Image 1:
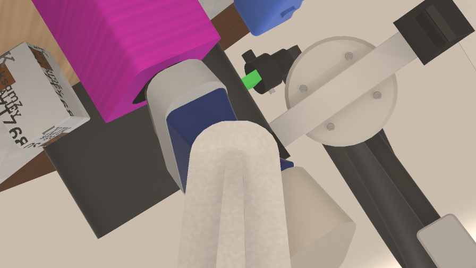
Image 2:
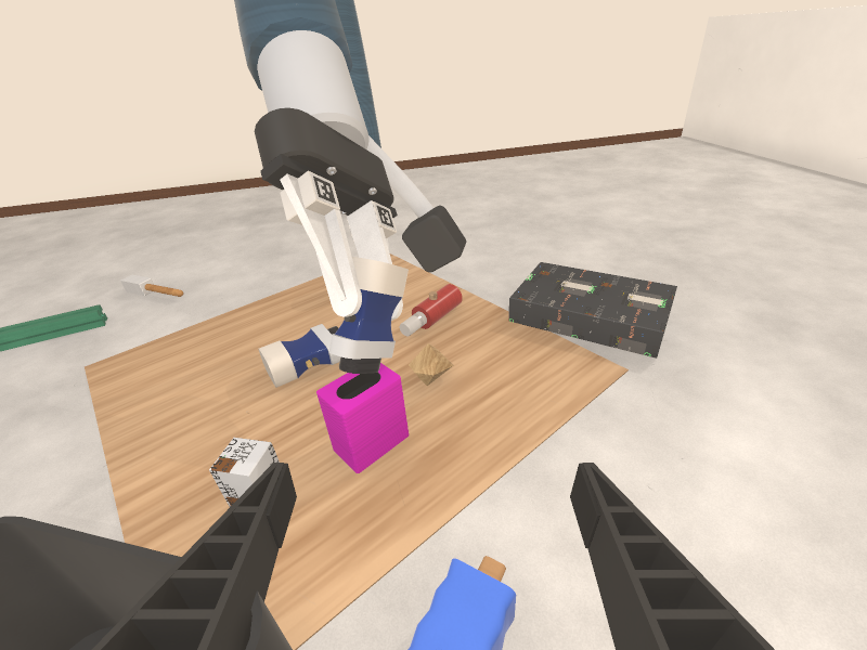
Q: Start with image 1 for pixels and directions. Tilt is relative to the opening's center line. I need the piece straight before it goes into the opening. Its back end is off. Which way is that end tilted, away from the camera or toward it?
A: Toward the camera.

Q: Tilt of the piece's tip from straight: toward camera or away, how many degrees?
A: Away, 33.3°

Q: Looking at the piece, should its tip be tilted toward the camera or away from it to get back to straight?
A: toward

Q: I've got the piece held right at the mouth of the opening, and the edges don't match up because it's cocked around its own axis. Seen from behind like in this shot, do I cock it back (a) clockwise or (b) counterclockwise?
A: a

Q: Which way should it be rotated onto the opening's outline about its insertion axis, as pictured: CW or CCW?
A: CW

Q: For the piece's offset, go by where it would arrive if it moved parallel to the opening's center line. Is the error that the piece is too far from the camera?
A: No

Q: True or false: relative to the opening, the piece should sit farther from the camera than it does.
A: True

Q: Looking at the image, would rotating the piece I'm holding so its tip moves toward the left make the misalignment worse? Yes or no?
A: Yes

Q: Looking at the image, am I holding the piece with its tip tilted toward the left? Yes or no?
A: Yes

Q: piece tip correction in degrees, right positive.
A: 5.2
